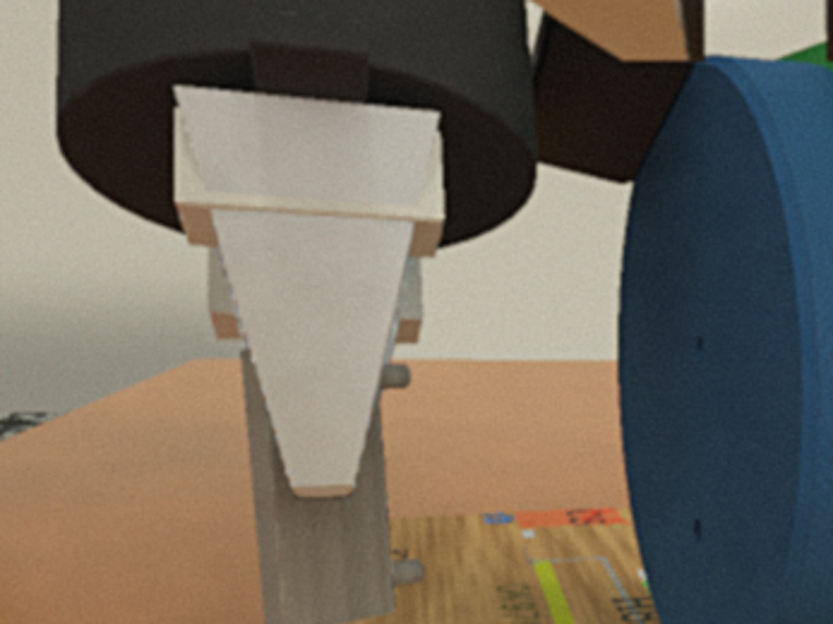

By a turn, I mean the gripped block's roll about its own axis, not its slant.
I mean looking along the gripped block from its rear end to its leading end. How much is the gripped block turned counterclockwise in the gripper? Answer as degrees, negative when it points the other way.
-22
